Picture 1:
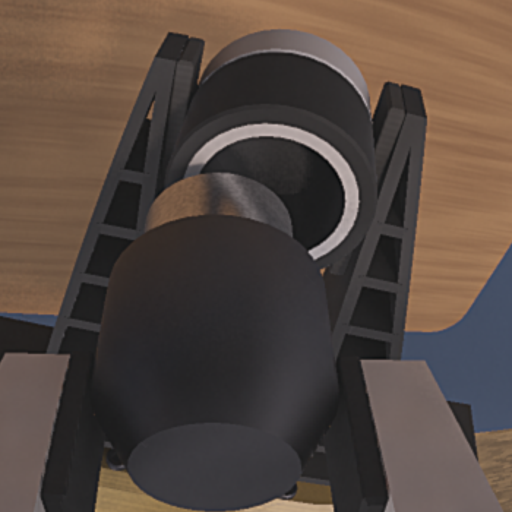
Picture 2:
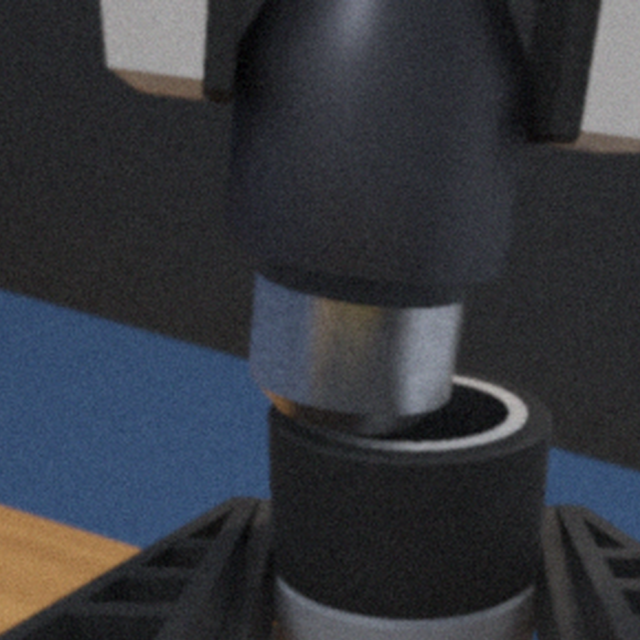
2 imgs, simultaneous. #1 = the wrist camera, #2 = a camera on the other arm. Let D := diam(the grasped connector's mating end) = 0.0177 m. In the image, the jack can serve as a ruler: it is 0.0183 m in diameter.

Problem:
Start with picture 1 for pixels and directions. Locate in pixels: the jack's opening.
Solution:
(269, 200)
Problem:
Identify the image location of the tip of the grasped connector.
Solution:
(218, 220)
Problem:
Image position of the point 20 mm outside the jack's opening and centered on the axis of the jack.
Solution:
(254, 320)
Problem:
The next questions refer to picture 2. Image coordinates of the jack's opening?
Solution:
(409, 408)
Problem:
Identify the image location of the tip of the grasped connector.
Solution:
(346, 409)
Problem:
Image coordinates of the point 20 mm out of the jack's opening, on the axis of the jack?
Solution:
(415, 179)
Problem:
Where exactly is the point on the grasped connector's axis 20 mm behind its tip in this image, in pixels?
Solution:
(374, 173)
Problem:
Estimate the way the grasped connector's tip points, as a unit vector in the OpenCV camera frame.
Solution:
[-0.13, 0.88, 0.45]
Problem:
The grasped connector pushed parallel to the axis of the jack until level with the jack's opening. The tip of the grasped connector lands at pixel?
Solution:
(346, 420)
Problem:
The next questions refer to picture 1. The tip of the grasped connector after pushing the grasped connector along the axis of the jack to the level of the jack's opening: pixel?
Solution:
(219, 215)
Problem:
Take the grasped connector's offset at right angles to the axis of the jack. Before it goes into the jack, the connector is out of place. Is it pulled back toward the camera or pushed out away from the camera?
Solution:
Pushed out
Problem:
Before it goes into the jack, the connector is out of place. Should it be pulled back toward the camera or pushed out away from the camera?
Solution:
Pulled back
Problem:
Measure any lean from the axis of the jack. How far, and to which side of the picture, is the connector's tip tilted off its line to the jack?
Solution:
6.5° to the left
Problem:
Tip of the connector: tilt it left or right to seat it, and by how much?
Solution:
Right by 6.5°
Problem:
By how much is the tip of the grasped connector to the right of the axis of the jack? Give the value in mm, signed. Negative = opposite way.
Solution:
-5.7
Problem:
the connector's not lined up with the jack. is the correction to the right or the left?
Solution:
to the right
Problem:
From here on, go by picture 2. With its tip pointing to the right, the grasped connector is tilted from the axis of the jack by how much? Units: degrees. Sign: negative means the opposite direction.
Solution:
-6.5
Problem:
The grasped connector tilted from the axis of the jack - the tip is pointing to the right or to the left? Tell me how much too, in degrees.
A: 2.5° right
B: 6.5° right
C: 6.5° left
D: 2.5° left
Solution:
C
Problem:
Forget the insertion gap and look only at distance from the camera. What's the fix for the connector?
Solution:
Move it away from the camera.
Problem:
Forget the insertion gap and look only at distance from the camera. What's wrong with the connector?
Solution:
Too close to the camera.
